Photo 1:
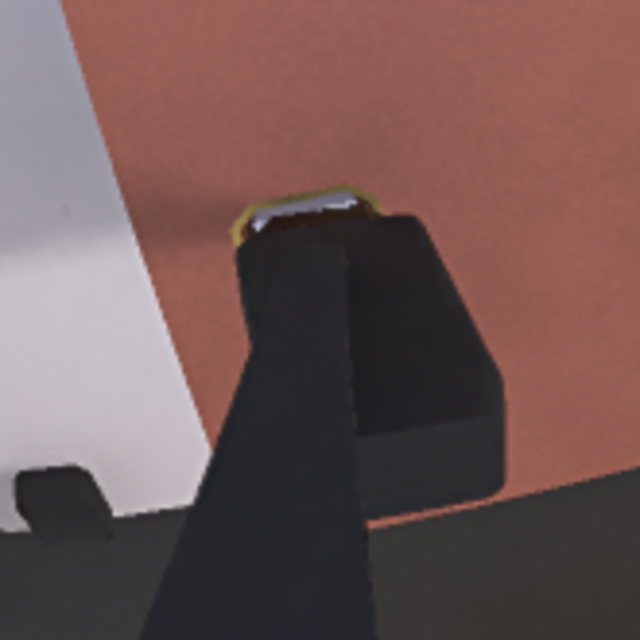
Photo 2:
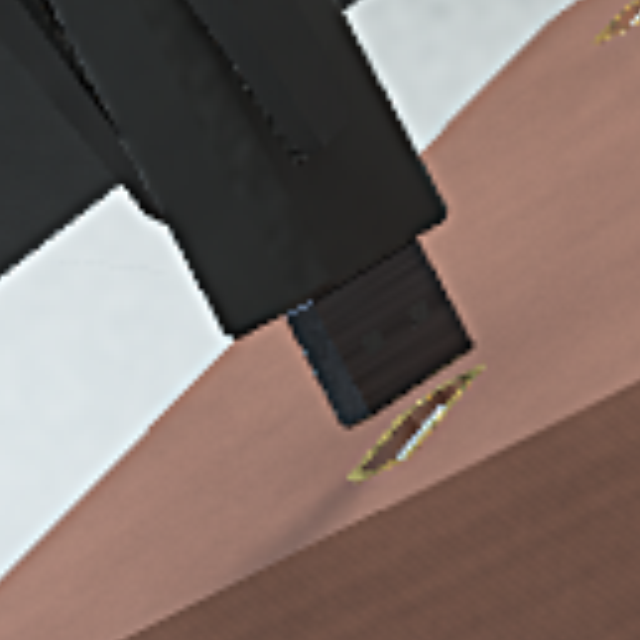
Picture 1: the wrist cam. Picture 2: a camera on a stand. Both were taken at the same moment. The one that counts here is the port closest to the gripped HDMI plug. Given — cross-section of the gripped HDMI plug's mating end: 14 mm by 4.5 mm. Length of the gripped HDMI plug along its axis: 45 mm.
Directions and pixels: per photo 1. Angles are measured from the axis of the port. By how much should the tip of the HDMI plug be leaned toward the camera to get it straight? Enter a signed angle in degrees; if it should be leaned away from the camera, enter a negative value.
1.5°
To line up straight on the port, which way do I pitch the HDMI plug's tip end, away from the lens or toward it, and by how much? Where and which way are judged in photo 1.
Toward the lens, 1.5°
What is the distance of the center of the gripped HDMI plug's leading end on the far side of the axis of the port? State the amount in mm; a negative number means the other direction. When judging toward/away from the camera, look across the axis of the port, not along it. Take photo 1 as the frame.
0
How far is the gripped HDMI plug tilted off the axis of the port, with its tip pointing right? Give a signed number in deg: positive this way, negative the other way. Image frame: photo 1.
-7.3
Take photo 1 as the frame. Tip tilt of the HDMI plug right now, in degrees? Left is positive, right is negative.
+7.3°
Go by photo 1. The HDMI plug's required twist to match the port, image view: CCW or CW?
CCW
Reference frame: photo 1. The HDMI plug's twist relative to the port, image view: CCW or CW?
CW
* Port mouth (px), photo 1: [306, 221]
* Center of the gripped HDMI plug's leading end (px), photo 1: [319, 227]
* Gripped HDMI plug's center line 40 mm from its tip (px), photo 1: [395, 439]
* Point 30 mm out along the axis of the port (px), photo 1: [312, 376]
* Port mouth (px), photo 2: [412, 427]
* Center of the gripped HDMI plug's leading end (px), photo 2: [402, 393]
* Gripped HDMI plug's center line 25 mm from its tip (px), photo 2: [236, 77]
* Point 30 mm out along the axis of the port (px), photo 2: [188, 62]
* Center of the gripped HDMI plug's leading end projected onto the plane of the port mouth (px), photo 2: [418, 419]
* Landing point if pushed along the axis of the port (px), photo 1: [318, 218]
